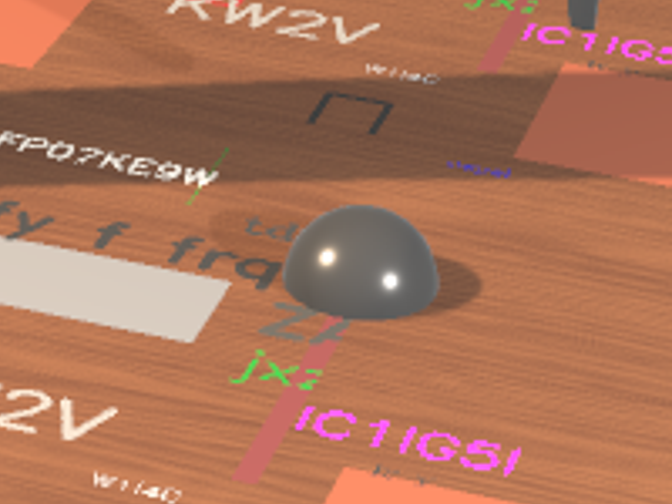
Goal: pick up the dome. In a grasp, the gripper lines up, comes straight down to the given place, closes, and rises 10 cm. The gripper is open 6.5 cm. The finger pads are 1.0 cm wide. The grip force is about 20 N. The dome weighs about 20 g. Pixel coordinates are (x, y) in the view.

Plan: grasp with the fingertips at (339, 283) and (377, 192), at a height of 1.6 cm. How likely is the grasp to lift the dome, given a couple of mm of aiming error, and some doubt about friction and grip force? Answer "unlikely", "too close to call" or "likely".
too close to call
